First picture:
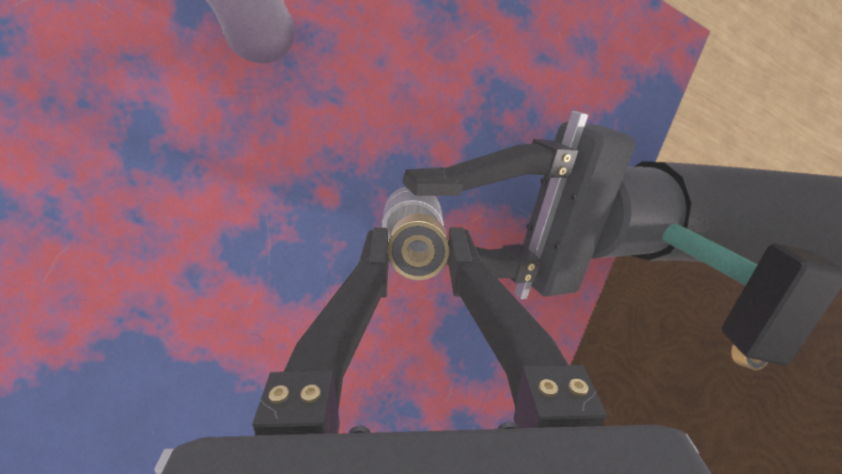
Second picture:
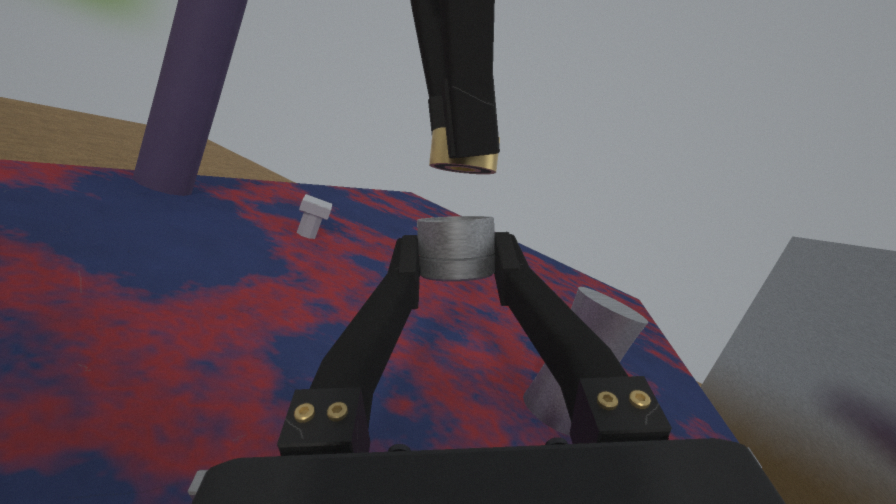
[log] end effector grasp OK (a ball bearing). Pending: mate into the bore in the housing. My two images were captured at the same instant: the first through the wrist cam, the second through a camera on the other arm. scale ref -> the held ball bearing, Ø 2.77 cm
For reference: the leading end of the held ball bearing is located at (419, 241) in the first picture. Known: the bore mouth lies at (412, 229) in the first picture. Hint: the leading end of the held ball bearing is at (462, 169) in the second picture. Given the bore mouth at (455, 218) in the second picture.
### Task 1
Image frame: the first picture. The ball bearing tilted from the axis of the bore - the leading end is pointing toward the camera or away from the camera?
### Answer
Away
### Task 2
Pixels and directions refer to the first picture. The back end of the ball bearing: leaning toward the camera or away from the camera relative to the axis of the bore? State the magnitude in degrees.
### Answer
9° toward
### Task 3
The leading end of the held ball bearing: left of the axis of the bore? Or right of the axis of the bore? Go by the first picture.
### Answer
Right
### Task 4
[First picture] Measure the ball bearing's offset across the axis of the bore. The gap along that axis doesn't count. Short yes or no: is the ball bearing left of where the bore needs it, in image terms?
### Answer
No
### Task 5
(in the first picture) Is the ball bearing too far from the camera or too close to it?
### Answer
Too close to the camera, by 3.0 mm.
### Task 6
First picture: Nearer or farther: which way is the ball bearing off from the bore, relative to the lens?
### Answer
Nearer
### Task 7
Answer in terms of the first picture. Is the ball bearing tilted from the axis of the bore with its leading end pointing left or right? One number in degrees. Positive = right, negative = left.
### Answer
+2
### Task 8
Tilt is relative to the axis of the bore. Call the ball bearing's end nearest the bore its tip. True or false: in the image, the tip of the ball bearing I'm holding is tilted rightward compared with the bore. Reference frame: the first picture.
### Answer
True
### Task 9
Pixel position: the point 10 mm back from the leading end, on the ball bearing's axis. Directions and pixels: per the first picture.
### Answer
(418, 248)
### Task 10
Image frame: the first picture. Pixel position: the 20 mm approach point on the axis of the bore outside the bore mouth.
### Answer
(412, 247)
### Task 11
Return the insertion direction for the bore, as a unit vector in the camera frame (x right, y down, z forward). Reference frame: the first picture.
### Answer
[-0.02, -0.44, 0.90]
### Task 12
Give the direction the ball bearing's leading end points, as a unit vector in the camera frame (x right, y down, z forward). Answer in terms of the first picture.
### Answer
[0.02, -0.29, 0.96]
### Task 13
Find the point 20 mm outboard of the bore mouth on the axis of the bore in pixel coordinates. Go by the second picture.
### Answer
(454, 170)
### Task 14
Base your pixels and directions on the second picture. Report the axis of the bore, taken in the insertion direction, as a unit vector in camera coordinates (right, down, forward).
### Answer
[0.03, 0.99, 0.13]
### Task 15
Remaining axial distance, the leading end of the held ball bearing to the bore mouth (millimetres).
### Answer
20.1 mm
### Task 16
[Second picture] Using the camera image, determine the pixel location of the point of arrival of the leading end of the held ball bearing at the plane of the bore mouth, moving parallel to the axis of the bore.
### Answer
(464, 218)
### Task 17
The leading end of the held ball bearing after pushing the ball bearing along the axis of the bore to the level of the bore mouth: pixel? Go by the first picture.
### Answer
(418, 224)
